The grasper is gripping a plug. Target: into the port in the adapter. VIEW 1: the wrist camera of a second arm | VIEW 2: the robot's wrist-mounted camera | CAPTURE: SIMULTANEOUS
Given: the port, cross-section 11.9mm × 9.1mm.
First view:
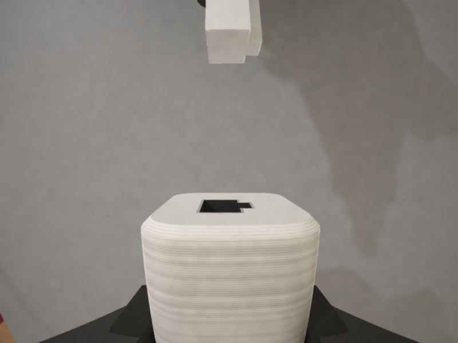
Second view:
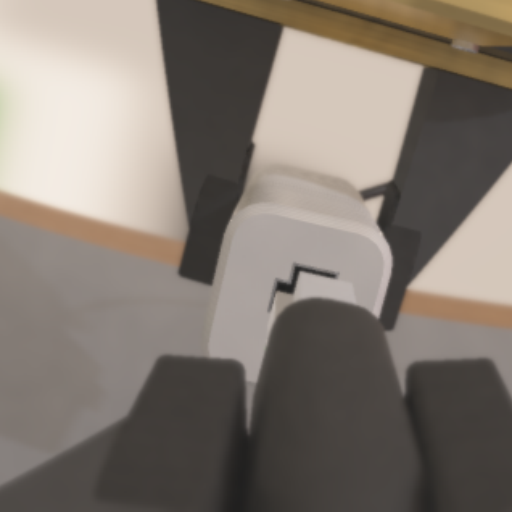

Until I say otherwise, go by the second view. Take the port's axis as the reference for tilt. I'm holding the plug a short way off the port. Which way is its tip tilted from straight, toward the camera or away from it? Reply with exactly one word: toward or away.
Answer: toward
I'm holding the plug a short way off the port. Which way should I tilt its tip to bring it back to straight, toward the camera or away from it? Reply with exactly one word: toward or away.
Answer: away
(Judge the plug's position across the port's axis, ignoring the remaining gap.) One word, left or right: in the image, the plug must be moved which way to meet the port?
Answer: left
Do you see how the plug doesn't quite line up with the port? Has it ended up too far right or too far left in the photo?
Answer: It's ended up too far right.
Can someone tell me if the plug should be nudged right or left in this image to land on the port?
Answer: It should be nudged left.
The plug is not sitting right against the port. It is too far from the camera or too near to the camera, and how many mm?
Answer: Too near to the camera, by 6.8 mm.
